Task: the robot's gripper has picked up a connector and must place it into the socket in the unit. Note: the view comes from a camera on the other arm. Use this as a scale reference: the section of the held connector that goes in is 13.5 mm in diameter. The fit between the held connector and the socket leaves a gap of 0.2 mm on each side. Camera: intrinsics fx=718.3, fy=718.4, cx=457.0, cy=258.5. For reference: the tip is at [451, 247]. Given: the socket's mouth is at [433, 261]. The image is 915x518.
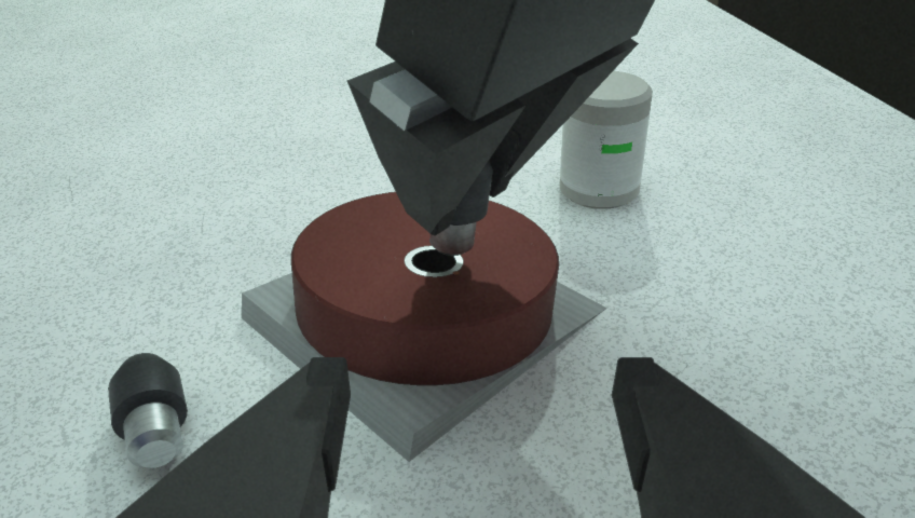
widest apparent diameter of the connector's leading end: 31 px
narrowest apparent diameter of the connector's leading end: 17 px
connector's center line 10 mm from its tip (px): [454, 219]
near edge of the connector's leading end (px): [450, 255]
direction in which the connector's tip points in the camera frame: [-0.09, 0.83, 0.55]
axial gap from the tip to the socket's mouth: 4.7 mm
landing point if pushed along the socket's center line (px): [450, 260]
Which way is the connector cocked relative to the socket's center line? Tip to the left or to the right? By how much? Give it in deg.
3 degrees left
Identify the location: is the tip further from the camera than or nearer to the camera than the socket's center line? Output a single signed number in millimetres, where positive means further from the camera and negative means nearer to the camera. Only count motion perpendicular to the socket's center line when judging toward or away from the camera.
0.7
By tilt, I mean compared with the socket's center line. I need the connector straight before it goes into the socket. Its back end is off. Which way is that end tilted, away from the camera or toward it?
Toward the camera.
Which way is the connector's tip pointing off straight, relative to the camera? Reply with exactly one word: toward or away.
away
